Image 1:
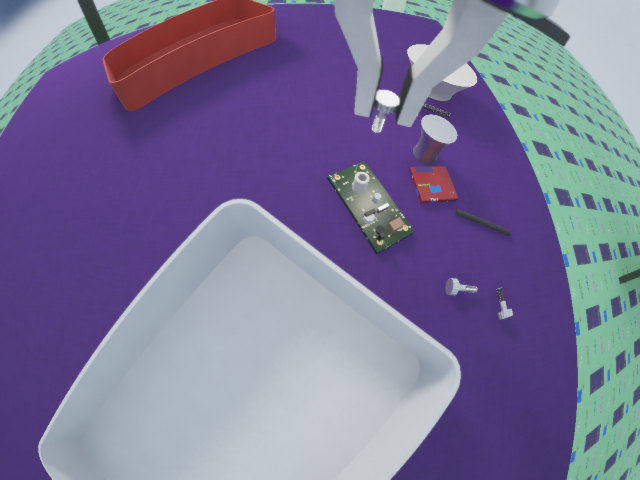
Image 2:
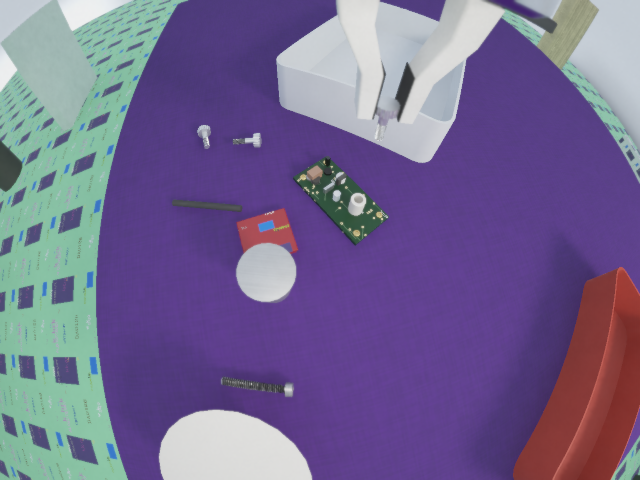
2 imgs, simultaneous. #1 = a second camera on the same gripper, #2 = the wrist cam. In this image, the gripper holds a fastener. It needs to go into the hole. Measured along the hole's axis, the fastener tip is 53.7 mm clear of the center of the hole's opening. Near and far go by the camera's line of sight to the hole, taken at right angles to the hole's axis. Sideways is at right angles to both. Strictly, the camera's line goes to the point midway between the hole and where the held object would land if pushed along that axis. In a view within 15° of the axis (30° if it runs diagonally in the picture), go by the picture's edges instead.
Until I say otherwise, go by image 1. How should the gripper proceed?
Shift the fastener 1 mm right and 6 mm away from the camera. Then guide it straight in.
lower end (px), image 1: (376, 129)
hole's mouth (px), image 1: (362, 177)
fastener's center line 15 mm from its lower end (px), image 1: (383, 109)
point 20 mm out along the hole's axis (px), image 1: (368, 160)
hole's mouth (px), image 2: (358, 199)
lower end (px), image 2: (378, 137)
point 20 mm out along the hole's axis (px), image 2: (364, 182)
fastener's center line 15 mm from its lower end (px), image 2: (384, 116)
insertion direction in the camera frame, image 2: [-0.04, 0.37, 0.93]
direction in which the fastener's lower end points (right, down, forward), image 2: [-0.01, 0.40, 0.92]
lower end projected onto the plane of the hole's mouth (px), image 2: (360, 191)
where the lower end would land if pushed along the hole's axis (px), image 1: (359, 183)
